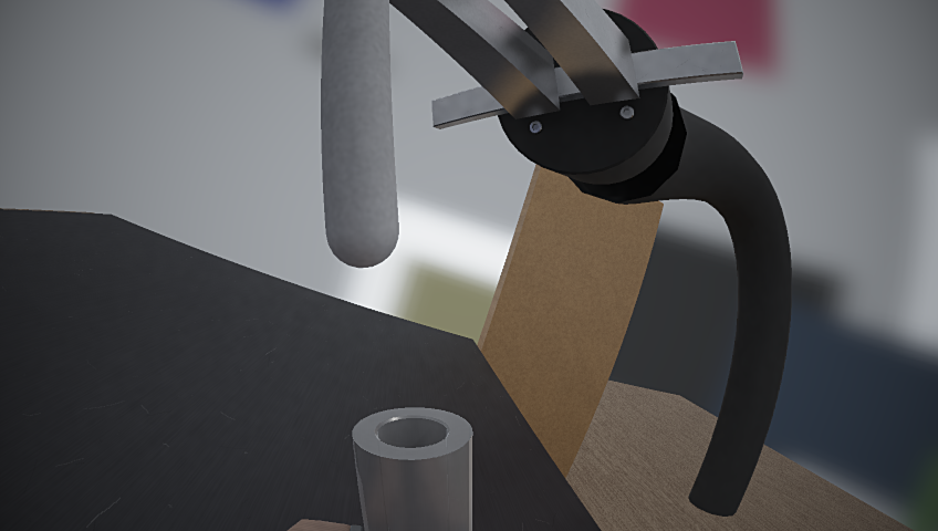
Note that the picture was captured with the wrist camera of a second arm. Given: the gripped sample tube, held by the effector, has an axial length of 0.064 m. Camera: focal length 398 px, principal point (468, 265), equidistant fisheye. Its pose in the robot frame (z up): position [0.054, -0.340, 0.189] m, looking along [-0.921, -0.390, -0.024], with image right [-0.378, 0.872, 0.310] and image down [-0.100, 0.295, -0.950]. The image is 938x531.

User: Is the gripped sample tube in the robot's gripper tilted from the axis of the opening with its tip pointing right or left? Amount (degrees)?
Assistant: Right, 5°
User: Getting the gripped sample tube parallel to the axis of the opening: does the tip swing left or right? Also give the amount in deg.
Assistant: Left, 5°
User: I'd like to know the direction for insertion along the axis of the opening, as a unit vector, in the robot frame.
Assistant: [-0.14, 0.28, -0.95]
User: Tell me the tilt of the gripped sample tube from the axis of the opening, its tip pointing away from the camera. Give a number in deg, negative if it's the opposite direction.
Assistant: 0
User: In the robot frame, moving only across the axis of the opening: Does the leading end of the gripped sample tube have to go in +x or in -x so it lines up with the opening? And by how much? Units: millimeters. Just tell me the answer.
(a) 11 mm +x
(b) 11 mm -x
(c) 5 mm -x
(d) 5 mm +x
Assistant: c
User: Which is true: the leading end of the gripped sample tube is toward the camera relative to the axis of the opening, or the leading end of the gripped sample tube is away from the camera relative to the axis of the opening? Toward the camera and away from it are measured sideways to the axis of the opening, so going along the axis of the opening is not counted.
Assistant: Toward
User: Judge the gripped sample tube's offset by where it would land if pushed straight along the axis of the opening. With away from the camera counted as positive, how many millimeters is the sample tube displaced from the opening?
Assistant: -3 mm
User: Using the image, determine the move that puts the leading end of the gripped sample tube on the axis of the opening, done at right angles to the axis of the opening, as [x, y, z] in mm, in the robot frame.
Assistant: [-4.8, 2.2, 1.4]
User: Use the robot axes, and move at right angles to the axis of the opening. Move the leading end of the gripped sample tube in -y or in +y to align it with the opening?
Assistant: +y
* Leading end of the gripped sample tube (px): (365, 267)
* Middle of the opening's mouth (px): (412, 430)
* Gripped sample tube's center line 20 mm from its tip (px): (356, 94)
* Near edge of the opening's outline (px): (415, 446)
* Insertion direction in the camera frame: [0.00, 1.00, 0.04]
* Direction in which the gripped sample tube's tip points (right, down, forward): [0.08, 0.99, 0.07]
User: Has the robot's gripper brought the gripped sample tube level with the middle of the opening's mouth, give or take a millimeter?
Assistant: No
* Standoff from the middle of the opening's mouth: 21 mm
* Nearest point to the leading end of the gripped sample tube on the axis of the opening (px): (407, 266)
